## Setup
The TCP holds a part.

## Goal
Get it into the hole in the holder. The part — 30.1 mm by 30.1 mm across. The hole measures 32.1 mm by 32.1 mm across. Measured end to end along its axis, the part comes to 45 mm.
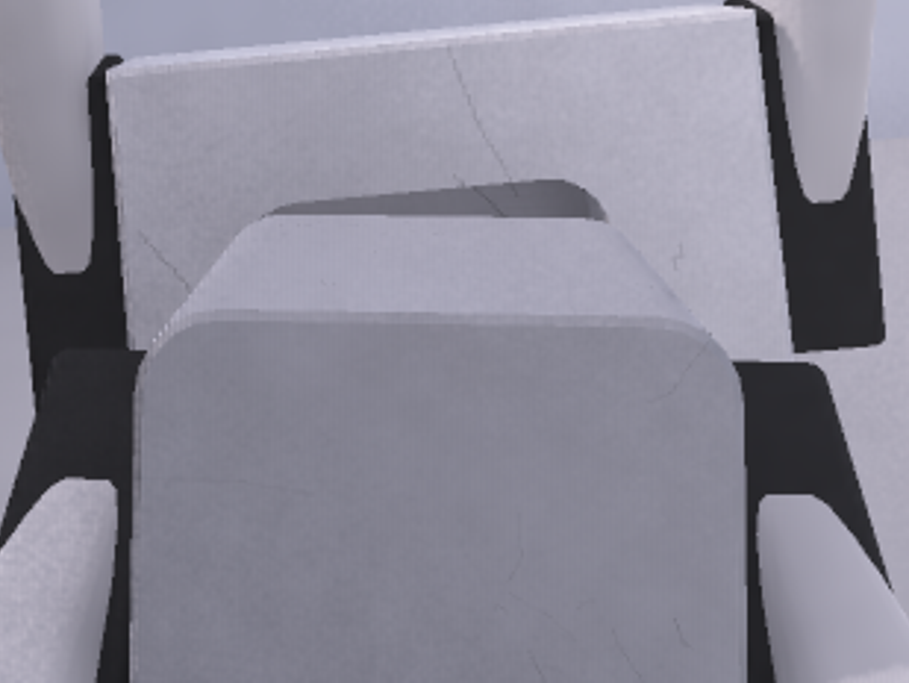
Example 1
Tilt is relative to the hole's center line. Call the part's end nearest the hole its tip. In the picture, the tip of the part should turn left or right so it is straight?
left

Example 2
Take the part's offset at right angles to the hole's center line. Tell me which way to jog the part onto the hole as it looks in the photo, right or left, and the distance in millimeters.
Right, 1.7 millimeters

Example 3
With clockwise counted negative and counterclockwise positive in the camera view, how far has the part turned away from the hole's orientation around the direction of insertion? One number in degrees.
-6°

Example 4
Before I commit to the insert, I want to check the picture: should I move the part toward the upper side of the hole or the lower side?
Move it toward the lower side in the picture.
